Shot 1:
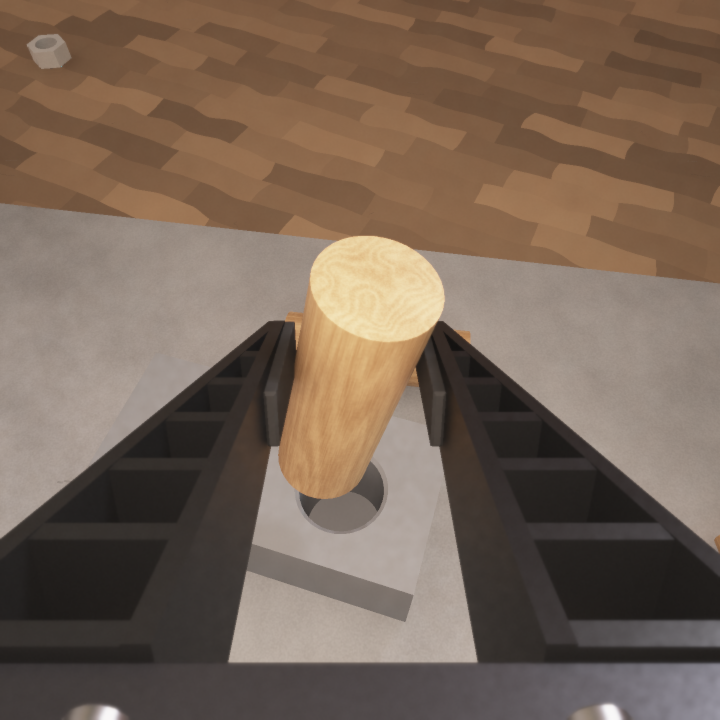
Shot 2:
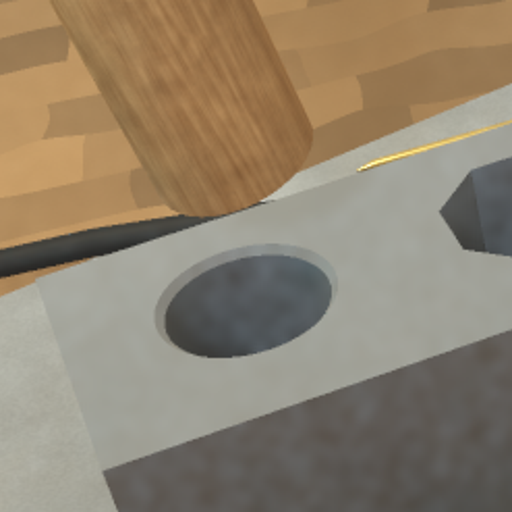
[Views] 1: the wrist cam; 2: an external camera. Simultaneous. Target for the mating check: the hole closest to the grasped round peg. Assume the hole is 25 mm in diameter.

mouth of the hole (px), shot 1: (341, 487)
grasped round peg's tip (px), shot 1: (322, 456)
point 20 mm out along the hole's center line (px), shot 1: (339, 459)
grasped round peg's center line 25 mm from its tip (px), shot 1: (337, 410)
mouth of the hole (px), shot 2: (246, 299)
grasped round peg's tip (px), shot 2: (234, 157)
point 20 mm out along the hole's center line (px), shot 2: (211, 182)
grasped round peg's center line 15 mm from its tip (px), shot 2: (189, 71)
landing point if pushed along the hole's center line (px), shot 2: (270, 285)
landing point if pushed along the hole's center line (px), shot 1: (326, 488)
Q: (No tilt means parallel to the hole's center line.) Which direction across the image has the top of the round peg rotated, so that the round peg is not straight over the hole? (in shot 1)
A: Right
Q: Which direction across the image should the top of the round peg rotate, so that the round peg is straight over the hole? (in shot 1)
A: Left
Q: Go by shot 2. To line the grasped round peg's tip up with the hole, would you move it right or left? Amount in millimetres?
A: left, 4.0 mm
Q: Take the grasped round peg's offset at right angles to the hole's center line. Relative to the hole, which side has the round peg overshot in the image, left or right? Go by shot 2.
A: Right
